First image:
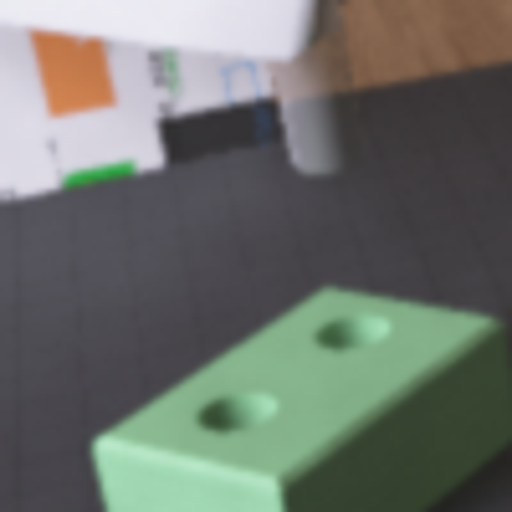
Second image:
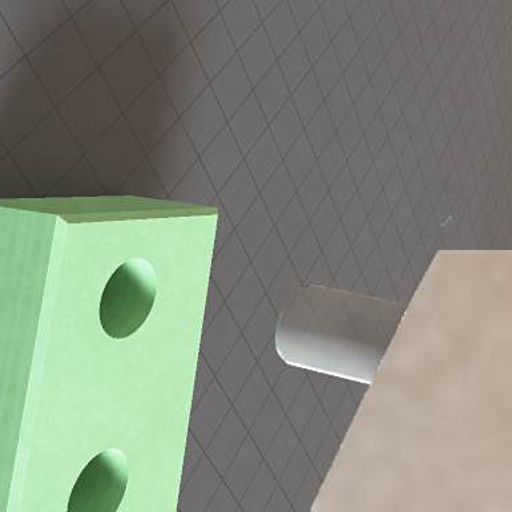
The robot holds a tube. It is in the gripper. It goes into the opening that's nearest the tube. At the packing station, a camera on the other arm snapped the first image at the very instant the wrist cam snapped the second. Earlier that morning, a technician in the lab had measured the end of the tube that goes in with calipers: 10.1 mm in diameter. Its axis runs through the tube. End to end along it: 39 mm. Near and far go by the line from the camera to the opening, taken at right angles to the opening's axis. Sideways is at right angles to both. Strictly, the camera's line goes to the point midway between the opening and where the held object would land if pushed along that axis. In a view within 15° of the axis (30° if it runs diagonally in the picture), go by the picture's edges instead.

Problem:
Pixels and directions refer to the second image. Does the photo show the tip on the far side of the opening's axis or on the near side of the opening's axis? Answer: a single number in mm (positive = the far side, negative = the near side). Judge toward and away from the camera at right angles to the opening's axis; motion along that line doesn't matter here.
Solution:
1.3
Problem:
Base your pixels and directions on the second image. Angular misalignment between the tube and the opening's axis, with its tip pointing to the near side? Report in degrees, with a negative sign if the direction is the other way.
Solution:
1.4
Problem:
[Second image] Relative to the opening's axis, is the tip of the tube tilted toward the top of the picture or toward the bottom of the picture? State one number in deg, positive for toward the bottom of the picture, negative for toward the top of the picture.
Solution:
-2.1
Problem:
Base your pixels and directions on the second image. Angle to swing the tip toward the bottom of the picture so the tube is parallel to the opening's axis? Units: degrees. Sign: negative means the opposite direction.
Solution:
2.1
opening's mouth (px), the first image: (351, 332)
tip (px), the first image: (330, 160)
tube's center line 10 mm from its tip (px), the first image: (317, 92)
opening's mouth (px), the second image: (129, 298)
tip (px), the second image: (295, 322)
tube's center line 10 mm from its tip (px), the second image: (362, 337)
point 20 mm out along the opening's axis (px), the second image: (248, 320)
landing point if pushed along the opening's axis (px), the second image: (136, 293)
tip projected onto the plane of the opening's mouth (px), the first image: (360, 332)
